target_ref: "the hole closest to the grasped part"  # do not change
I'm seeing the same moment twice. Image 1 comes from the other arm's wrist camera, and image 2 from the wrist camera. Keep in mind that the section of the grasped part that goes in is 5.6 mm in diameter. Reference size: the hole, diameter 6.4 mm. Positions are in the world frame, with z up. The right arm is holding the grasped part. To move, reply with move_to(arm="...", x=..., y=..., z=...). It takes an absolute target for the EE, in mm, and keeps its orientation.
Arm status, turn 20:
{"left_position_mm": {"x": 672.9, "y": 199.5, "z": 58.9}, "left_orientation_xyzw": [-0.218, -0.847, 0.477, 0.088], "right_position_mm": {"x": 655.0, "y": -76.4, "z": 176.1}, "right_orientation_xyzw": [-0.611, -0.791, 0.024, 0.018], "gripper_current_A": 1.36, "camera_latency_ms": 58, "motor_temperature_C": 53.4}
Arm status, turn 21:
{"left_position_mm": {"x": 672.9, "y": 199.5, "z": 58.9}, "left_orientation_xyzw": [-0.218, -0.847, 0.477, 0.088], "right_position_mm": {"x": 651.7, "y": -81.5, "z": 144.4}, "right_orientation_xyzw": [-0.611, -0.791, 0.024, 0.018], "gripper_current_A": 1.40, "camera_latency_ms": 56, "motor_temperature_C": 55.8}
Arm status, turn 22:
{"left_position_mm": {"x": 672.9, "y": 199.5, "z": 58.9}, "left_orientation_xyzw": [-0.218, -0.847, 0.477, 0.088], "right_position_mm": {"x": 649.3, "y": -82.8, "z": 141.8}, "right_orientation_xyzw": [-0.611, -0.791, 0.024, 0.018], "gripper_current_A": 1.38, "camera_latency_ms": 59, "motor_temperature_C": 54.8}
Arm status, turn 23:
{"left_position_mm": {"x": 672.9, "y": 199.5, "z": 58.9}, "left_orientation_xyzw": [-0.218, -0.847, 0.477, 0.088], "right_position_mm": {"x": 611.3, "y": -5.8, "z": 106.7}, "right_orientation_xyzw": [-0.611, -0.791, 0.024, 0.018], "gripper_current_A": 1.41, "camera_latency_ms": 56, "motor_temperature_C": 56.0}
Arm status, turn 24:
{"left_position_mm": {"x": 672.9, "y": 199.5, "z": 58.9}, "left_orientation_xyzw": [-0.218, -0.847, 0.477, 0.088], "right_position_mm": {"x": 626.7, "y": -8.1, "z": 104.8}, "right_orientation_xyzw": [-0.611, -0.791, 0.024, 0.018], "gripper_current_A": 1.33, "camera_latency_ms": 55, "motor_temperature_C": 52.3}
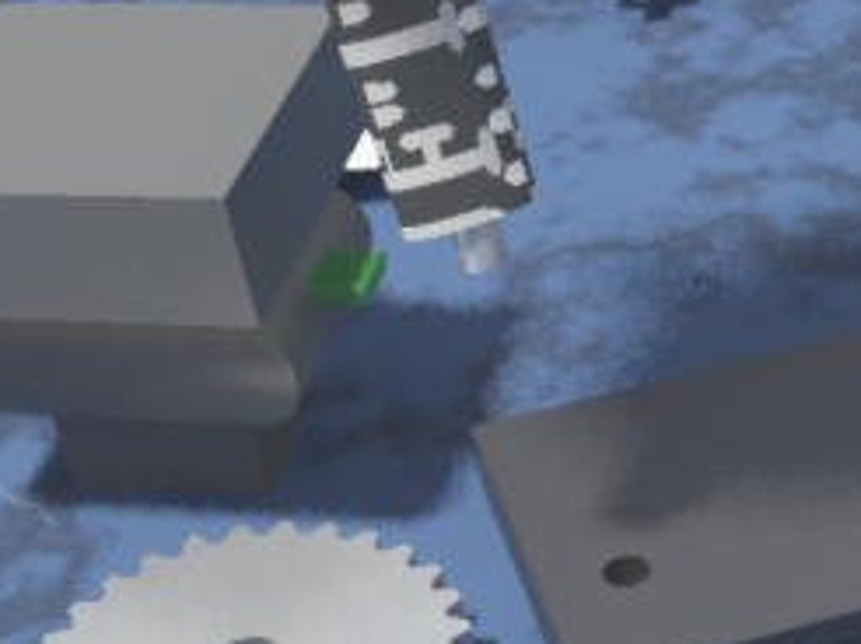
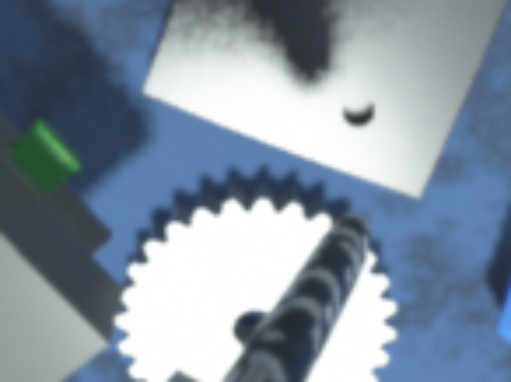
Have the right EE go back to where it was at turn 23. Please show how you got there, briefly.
Now at {"x": 626.7, "y": -8.1, "z": 104.8}
Move by {"x": -15.4, "y": 2.3, "z": 1.9}
x: 626.7 - 15.4 = 611.3
y: -8.1 + 2.3 = -5.8
z: 104.8 + 1.9 = 106.7
So: move_to(arm="right", x=611.3, y=-5.8, z=106.7)
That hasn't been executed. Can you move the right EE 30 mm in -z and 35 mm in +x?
move_to(arm="right", x=661.7, y=-8.1, z=74.8)
